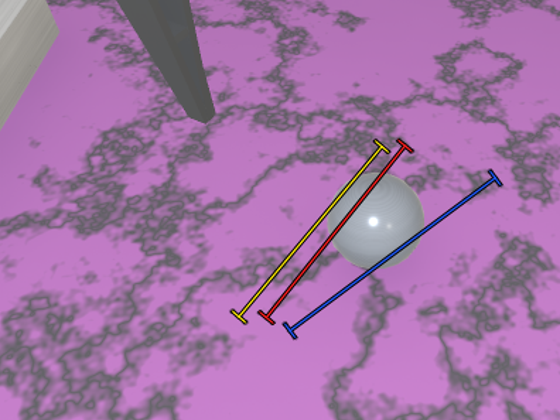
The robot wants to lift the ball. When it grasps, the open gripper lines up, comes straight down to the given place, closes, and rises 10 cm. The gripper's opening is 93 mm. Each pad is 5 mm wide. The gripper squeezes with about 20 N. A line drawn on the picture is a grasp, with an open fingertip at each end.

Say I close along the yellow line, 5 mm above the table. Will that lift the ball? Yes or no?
No
